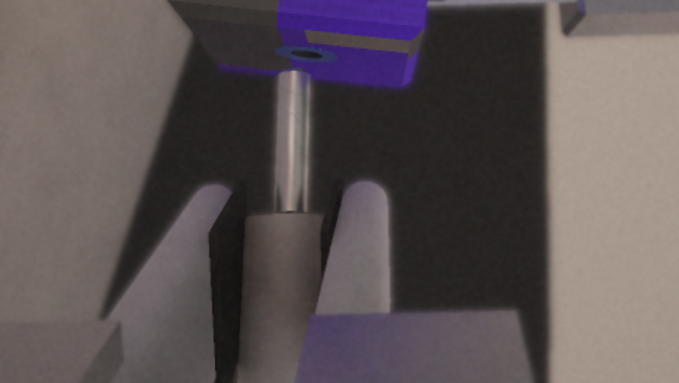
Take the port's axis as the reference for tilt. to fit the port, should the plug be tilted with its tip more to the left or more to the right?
right
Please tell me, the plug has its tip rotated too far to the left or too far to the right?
Too far to the left.
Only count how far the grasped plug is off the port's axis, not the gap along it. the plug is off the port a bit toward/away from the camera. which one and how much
toward, 2.6 mm
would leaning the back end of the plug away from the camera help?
yes
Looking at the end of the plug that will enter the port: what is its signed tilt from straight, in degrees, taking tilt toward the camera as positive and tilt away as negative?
-4°
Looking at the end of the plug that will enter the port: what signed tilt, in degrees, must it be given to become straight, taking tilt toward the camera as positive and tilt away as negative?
4°
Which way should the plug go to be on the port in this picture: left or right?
right
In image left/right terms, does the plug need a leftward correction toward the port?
No
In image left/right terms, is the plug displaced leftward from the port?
Yes
